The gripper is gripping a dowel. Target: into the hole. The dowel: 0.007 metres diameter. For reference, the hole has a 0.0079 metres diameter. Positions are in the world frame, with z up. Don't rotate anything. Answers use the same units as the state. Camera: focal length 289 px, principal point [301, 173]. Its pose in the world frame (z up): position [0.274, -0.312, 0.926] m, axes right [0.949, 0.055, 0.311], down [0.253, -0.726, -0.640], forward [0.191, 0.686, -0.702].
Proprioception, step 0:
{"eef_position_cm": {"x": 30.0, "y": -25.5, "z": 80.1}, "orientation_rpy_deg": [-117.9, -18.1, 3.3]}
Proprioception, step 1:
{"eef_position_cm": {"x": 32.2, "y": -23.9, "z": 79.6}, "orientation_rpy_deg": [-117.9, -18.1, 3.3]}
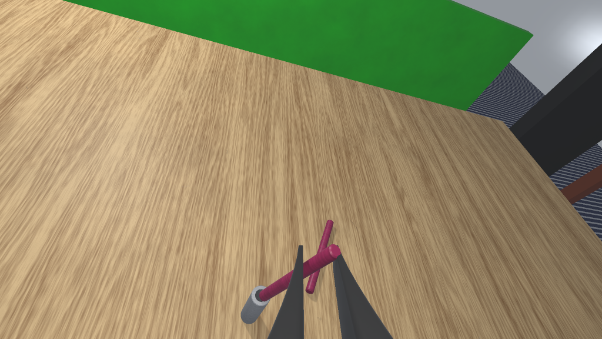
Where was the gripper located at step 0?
{"x": 30.0, "y": -25.5, "z": 80.1}

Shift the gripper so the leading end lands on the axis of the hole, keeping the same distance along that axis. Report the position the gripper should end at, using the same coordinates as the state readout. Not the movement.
{"x": 32.0, "y": -23.9, "z": 79.6}
